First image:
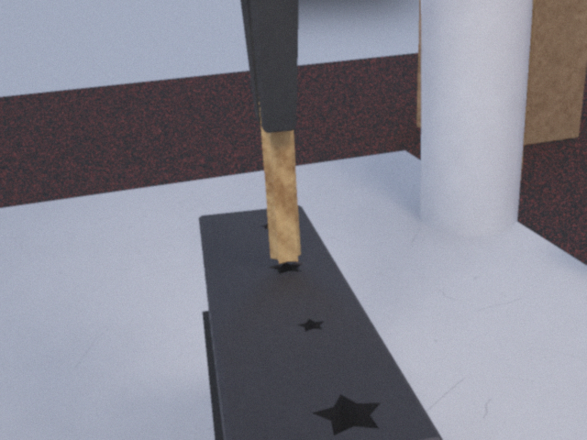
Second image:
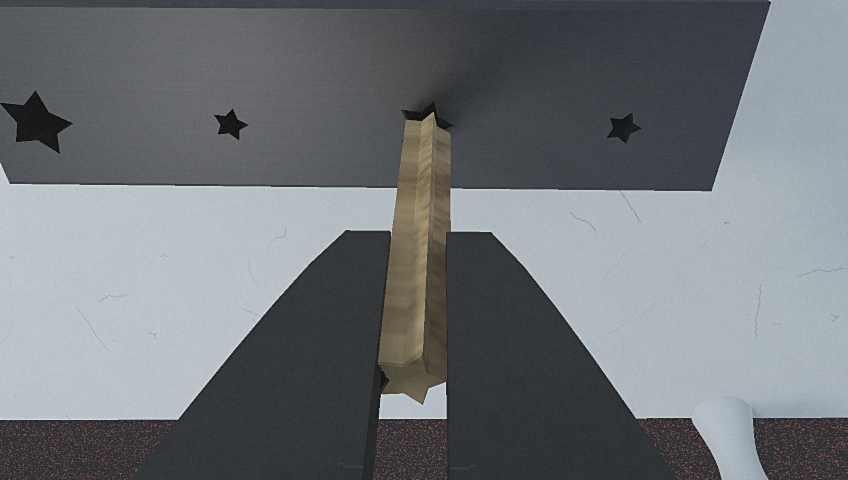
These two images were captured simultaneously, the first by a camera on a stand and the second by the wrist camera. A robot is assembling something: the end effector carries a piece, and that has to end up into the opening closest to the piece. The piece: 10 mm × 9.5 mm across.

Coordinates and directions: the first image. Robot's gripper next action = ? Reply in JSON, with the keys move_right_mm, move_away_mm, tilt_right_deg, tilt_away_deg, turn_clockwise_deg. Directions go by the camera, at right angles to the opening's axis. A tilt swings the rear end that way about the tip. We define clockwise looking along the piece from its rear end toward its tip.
{"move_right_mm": 0.0, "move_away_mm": 0.0, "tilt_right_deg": 0, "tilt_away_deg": 1, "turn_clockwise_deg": 0}
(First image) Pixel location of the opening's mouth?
(287, 267)
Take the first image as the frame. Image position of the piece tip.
(286, 258)
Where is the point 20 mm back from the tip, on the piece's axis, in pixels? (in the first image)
(282, 200)
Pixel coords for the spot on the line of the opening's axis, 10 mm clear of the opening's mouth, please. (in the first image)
(285, 238)
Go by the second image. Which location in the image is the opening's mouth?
(425, 126)
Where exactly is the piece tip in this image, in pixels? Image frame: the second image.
(425, 132)
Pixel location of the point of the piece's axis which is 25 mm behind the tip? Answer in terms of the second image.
(421, 193)
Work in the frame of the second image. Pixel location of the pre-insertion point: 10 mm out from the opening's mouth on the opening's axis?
(425, 147)
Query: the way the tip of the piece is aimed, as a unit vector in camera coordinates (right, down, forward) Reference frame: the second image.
[0.03, -0.59, 0.81]
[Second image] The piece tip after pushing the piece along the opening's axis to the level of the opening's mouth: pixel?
(426, 126)
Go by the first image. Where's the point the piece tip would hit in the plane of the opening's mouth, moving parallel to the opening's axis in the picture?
(287, 266)
